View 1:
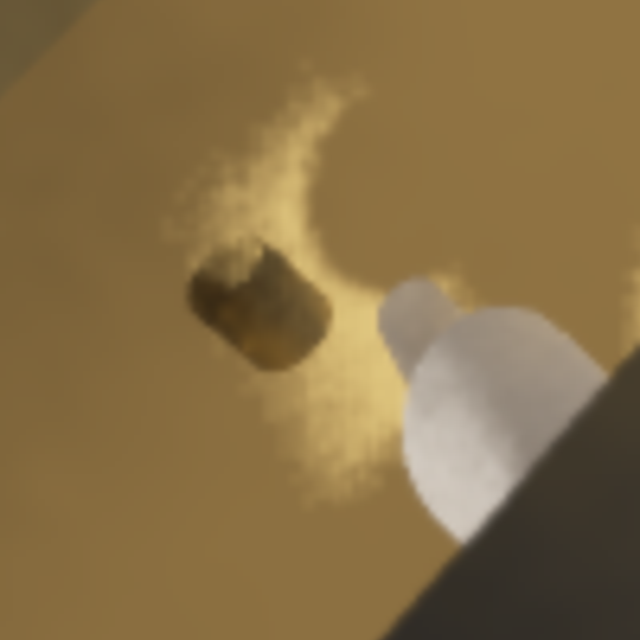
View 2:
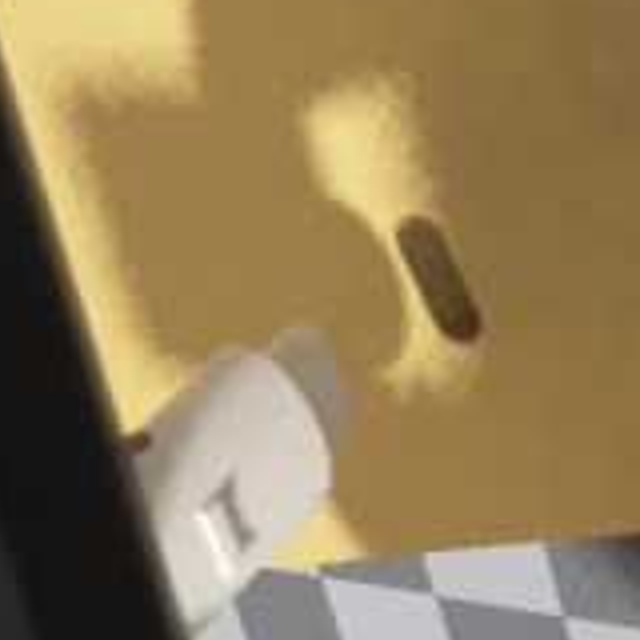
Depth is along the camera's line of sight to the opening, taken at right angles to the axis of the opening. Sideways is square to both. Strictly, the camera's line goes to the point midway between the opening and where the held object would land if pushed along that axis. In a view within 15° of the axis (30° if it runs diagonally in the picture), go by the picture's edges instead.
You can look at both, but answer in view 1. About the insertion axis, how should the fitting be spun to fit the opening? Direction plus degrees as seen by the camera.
CCW 14°

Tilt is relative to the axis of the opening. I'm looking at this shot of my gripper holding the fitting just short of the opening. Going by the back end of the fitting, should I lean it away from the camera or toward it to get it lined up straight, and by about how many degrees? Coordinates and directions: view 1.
Away from the camera, 7°

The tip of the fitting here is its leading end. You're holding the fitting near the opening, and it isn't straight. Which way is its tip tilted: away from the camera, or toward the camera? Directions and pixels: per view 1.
away

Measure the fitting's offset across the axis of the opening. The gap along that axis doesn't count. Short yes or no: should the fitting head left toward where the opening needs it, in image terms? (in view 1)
Yes

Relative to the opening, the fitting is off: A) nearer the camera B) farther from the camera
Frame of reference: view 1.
A

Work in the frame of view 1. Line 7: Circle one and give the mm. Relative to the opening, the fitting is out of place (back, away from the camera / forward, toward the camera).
Forward, toward the camera, 1.6 mm
